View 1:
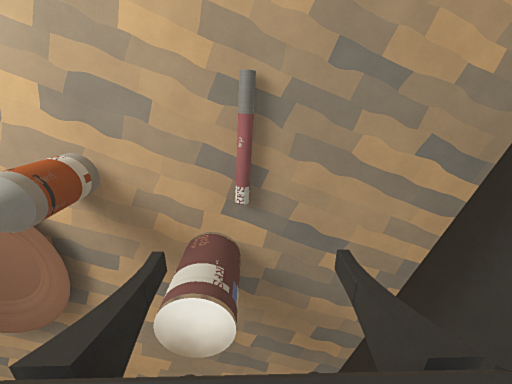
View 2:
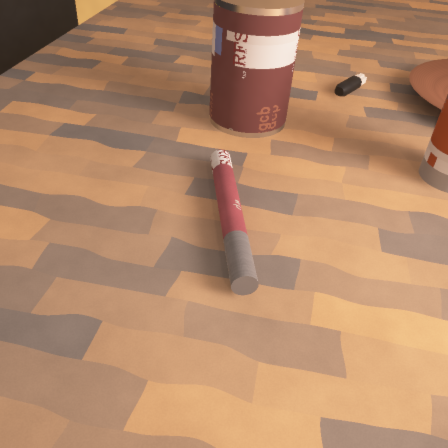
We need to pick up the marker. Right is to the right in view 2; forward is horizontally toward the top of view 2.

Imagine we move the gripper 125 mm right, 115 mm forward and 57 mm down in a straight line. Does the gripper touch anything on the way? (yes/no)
yes
